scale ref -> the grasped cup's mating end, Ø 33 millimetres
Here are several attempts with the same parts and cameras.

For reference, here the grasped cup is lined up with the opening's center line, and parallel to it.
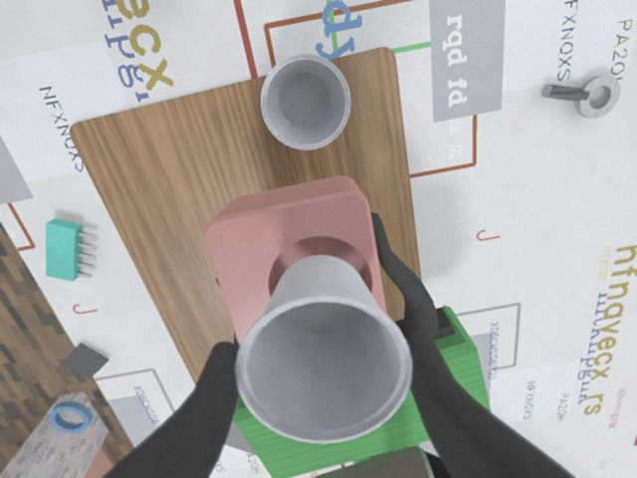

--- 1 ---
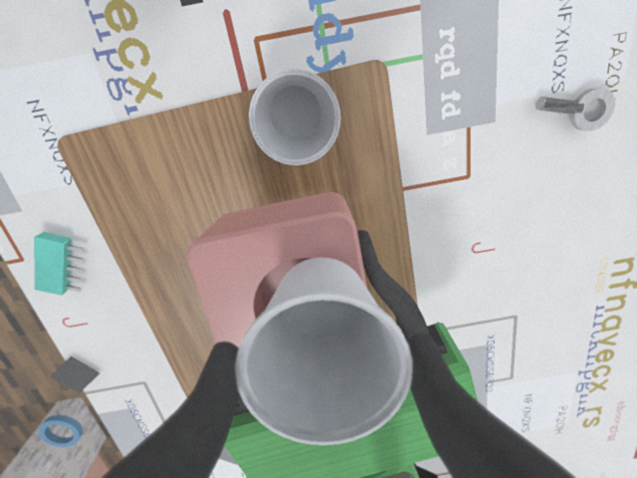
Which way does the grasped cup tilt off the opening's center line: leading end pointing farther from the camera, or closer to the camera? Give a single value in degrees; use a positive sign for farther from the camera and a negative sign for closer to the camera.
1
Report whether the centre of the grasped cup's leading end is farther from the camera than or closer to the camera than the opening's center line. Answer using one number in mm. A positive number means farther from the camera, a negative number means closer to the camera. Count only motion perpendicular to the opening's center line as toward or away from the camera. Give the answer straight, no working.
-5.5
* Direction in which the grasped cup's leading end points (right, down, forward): [-0.01, -0.28, 0.96]

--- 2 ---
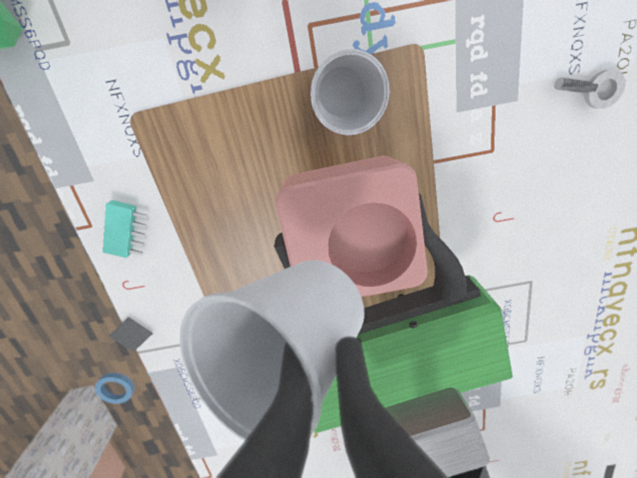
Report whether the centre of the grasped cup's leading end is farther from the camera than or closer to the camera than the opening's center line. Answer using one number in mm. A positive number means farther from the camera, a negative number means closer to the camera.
1.0
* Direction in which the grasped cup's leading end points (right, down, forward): [0.48, -0.28, 0.83]

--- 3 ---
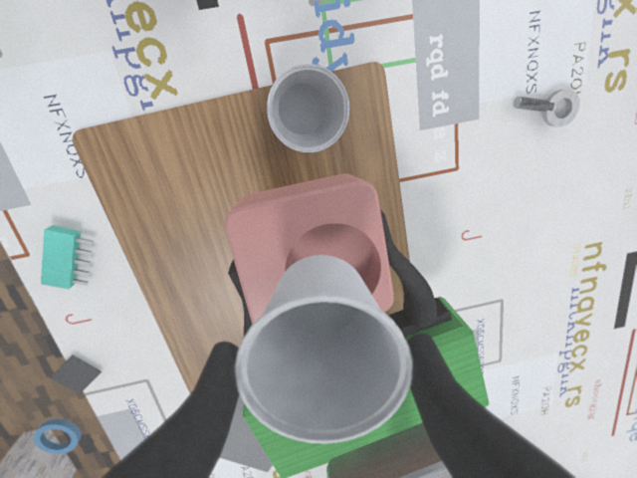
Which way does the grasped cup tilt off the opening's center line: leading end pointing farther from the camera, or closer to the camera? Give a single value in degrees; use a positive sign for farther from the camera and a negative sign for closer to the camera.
-2
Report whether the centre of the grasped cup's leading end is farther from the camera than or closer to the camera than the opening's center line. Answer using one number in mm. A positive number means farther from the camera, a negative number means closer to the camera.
0.7
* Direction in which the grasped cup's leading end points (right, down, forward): [-0.01, -0.31, 0.95]
